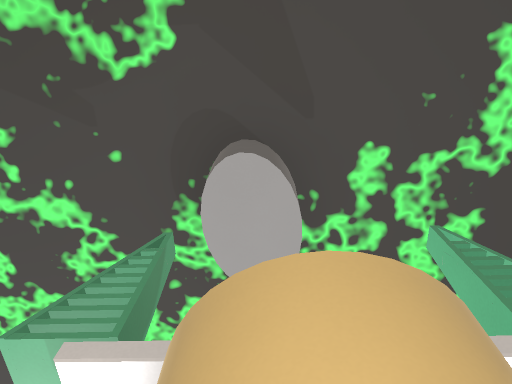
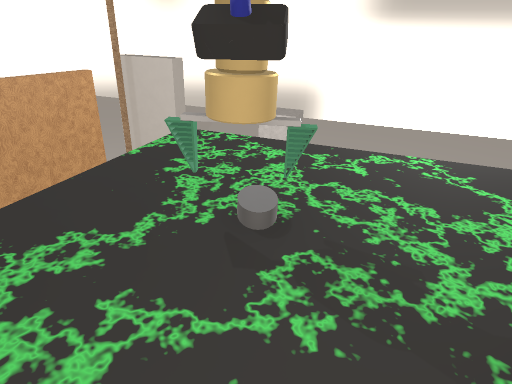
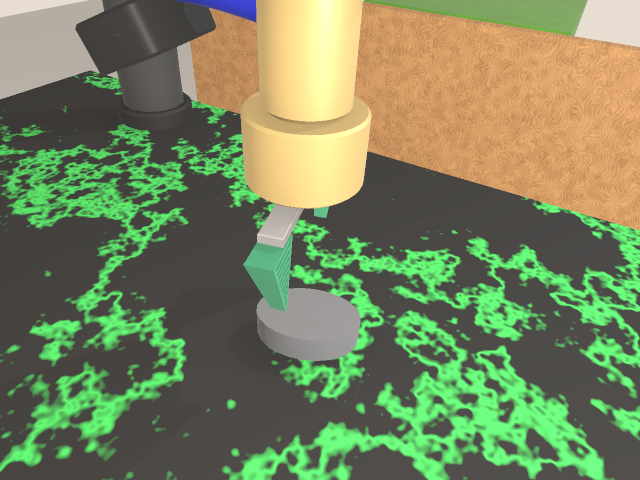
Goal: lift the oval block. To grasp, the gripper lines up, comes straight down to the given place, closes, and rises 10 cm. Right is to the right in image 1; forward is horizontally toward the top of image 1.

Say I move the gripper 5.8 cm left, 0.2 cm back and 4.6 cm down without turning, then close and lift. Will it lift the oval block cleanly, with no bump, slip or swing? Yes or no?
No
